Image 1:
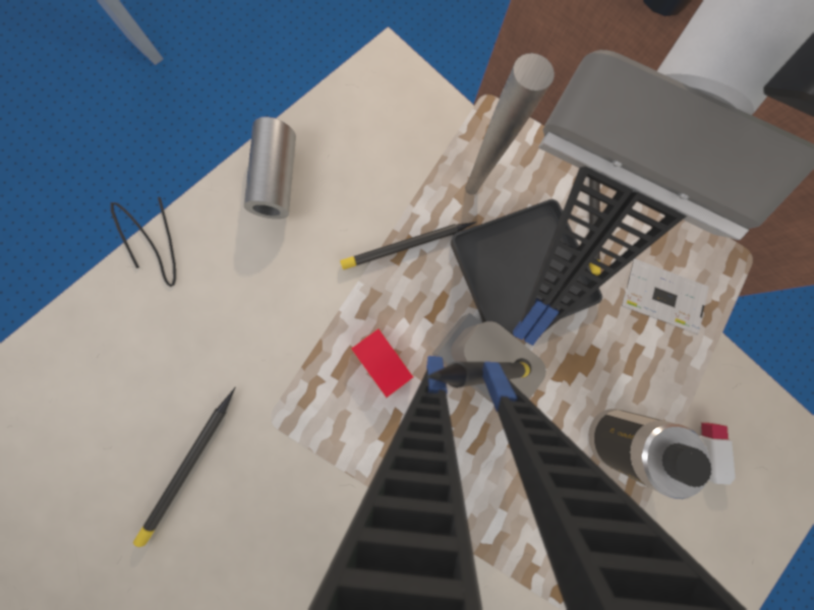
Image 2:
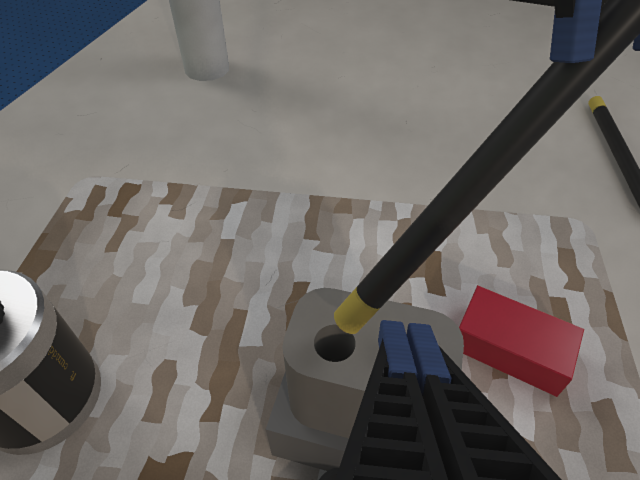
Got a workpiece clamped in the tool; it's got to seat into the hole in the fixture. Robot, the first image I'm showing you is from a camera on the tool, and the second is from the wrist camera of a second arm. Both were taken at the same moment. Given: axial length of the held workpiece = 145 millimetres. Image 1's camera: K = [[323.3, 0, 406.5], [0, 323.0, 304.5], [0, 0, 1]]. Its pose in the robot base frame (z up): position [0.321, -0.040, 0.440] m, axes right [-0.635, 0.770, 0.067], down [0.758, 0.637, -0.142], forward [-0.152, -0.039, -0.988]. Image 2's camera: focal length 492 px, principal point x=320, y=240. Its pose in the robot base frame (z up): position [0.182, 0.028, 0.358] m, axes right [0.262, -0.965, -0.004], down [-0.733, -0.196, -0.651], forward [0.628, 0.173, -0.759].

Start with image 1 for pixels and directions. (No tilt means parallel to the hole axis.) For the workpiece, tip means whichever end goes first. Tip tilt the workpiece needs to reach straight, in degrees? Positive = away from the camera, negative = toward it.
-35°
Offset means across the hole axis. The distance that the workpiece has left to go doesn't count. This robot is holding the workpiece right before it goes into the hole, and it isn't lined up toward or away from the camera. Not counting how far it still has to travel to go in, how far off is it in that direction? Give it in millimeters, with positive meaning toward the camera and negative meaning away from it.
+3.9 mm
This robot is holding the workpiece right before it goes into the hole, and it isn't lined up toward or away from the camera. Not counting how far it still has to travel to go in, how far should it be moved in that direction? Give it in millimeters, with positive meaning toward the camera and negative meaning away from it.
-3.9 mm
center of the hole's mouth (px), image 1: x=522, y=367
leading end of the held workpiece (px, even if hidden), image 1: x=522, y=369
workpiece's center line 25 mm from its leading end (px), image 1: x=513, y=370
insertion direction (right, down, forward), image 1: [-0.07, 0.14, 0.99]
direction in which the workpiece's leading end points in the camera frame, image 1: [0.51, 0.15, 0.84]
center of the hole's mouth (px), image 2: x=334, y=342
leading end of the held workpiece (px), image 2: x=344, y=323
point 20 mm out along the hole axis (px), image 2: x=335, y=312
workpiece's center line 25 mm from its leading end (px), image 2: x=388, y=275
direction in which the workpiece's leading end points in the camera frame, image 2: [-0.53, 0.69, 0.49]
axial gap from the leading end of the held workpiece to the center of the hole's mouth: 9.1 mm
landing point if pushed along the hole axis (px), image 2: x=344, y=336
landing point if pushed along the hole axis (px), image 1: x=516, y=369
